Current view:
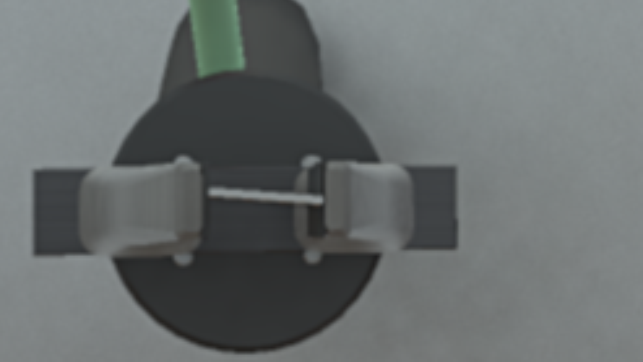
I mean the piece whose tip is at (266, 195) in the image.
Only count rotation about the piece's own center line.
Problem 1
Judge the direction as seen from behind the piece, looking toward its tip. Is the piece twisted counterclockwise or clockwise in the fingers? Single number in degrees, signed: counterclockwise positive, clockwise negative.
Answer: +4.9
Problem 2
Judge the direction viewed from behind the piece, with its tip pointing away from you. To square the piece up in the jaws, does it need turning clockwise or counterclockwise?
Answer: Clockwise
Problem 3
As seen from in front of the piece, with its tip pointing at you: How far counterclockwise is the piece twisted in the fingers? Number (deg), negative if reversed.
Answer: -4.9
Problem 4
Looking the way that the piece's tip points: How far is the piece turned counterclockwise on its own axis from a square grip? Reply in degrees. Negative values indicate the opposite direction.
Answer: +4.9
